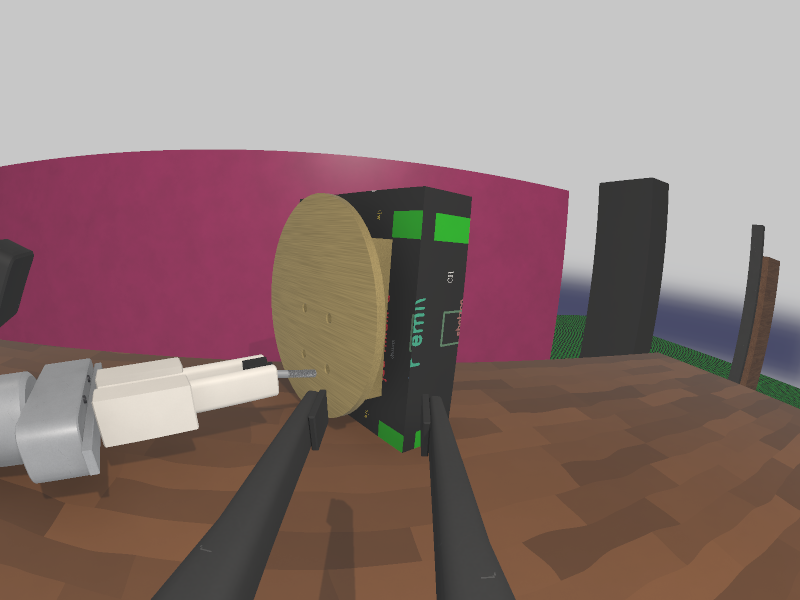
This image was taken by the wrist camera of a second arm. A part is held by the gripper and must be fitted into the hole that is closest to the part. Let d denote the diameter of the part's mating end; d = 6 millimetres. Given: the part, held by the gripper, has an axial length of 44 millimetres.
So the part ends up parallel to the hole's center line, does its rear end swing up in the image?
No
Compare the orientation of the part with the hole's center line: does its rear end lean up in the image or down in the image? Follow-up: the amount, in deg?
7° up
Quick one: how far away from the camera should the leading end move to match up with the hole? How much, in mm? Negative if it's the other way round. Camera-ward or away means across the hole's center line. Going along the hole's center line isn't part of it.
-4.5
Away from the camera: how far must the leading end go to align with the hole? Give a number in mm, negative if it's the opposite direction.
-4.5
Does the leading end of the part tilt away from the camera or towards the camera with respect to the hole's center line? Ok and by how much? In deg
3° away
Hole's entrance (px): (327, 369)
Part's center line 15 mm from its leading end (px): (297, 373)
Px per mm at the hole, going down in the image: 1.3
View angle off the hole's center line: 62°
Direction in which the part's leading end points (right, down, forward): [0.76, 0.08, 0.65]
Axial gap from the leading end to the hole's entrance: 8.7 mm
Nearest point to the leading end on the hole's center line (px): (317, 370)
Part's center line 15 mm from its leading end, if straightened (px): (297, 376)
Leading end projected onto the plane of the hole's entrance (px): (324, 371)
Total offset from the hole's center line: 4.9 mm
